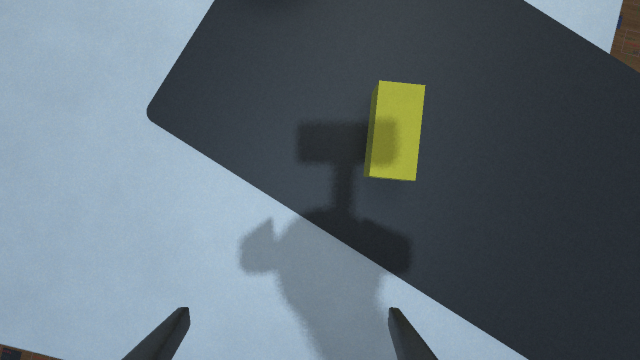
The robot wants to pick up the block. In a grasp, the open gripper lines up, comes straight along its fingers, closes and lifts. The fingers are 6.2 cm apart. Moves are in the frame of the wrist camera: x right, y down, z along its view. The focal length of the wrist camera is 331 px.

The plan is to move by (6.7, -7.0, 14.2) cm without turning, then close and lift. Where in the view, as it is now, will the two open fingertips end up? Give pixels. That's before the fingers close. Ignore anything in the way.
(355, 143) and (439, 143)

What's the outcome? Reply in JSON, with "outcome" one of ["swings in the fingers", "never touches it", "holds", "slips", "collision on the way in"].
{"outcome": "holds"}

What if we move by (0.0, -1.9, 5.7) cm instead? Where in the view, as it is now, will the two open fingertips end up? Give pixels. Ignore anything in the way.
(236, 227) and (363, 227)
